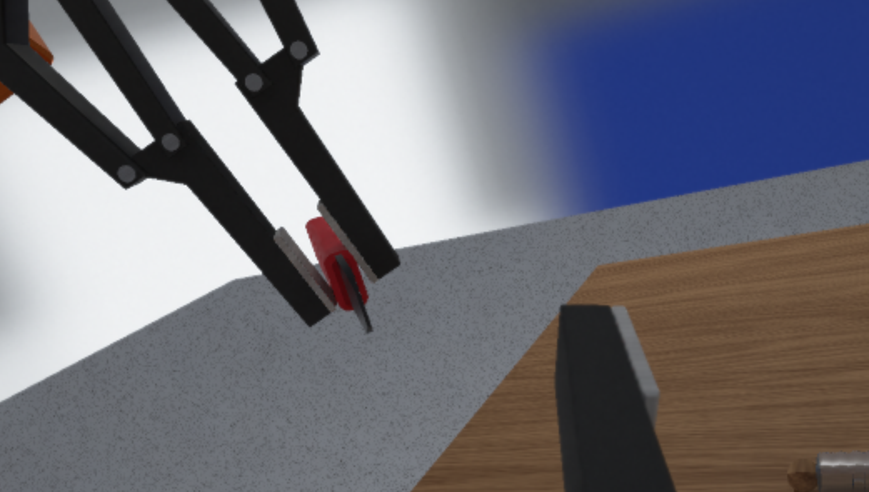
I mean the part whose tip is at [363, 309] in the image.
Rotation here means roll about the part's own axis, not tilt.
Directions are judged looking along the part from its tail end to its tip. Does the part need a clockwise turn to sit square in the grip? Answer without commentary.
yes
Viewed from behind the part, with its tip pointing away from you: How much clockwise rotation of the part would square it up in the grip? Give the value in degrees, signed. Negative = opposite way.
18
